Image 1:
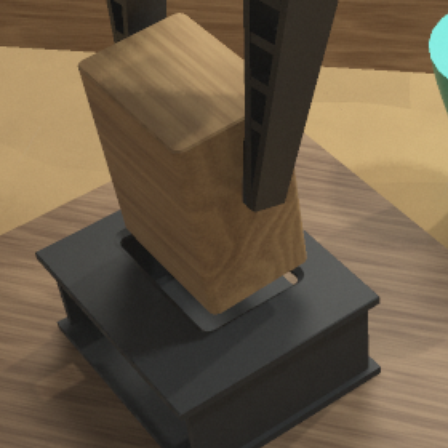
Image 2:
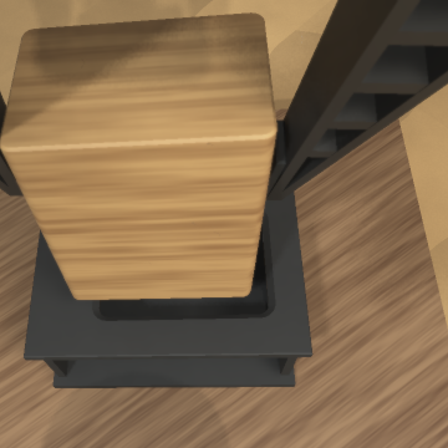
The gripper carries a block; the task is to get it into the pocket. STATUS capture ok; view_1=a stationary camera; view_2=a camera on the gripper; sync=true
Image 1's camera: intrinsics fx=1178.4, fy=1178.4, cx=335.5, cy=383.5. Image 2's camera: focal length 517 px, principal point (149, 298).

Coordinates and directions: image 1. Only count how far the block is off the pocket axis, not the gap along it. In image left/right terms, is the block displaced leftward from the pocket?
No
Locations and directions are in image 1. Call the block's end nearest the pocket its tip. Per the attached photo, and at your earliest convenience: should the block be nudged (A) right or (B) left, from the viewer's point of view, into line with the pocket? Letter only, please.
B
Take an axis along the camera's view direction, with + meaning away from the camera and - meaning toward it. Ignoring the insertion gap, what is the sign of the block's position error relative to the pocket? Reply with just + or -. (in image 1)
-
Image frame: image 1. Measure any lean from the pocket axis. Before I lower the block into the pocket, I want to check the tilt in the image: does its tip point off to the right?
Yes
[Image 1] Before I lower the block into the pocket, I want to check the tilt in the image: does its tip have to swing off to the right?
No
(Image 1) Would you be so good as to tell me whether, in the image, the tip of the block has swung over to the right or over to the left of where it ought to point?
It has swung 3° over to the right.
